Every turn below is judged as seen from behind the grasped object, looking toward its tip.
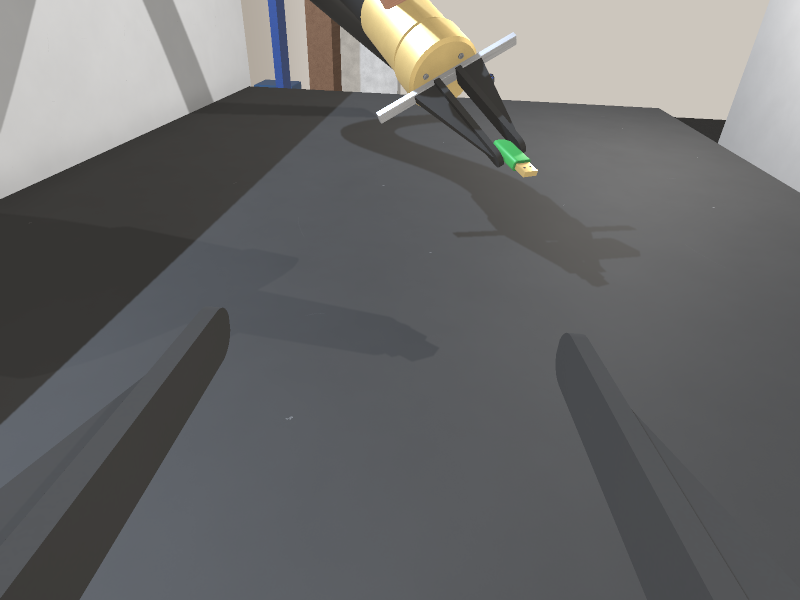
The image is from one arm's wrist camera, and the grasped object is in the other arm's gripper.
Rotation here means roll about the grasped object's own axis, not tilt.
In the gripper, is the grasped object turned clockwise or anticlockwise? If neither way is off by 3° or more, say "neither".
Anticlockwise

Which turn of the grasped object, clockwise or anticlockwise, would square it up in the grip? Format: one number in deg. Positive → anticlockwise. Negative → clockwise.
-28
